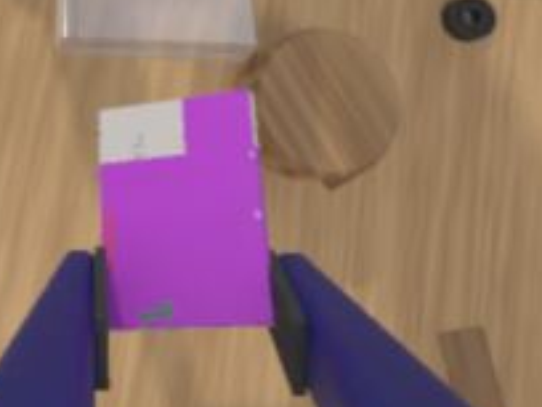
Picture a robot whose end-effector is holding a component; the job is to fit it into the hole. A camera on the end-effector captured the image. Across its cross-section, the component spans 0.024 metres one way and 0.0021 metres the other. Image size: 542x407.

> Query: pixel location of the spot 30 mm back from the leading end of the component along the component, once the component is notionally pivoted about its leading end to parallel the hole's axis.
(185, 312)

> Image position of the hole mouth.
(154, 49)

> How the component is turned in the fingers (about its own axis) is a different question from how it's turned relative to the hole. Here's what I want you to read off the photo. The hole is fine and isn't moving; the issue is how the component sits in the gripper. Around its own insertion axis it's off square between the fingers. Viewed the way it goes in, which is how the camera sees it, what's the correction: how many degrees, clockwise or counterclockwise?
24 degrees clockwise

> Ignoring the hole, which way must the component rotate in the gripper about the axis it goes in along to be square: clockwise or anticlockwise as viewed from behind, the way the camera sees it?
clockwise

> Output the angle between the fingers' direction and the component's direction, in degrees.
57°

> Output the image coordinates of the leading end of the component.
(173, 101)

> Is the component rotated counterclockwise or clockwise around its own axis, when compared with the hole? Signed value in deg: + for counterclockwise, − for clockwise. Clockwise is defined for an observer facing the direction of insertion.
+32

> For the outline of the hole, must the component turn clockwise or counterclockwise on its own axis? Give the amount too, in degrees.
Clockwise, 32°

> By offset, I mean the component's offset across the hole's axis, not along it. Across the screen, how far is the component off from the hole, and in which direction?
2.4 mm to the right

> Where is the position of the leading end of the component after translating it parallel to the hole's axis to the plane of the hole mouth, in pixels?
(170, 50)

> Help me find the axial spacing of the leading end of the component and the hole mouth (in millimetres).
8.3 mm

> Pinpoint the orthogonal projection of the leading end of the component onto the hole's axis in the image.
(157, 101)
